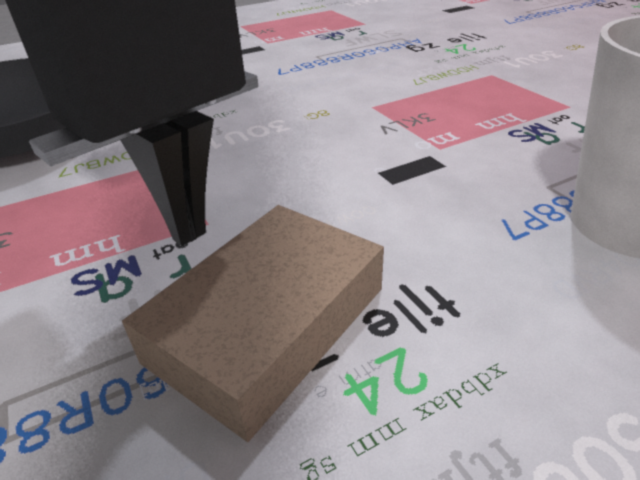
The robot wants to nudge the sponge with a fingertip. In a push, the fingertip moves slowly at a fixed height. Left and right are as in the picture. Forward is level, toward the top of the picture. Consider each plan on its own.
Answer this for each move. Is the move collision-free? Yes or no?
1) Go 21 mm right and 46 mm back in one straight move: No
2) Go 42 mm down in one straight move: No
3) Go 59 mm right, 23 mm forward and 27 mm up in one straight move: Yes
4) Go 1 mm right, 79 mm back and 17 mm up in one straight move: Yes
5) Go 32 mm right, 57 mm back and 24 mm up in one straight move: Yes
